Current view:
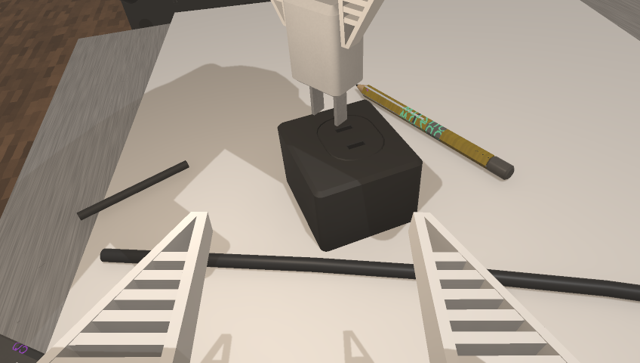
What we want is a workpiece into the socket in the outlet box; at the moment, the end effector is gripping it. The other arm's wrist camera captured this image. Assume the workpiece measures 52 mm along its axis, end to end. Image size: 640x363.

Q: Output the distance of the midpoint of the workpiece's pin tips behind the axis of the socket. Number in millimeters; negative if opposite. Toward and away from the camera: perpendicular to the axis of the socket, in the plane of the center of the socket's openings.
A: 3.9
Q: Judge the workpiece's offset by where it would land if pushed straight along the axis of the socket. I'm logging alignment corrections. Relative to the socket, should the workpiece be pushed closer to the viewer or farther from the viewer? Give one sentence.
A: It should be pushed closer to the viewer.
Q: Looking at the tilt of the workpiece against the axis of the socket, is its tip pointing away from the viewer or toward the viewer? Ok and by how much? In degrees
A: away, 2°
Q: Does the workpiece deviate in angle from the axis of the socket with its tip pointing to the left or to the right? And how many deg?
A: left, 1°
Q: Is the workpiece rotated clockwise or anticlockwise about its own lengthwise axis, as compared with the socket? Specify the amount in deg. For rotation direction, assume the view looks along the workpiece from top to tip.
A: anticlockwise, 27°
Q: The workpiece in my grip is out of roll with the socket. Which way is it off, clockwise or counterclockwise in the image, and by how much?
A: Counterclockwise, by 27°.
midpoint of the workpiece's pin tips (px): (329, 117)
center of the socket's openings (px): (350, 136)
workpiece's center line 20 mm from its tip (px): (326, 75)
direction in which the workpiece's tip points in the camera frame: [0.06, 0.71, 0.70]
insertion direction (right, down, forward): [0.08, 0.73, 0.68]
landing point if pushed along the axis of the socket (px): (330, 132)
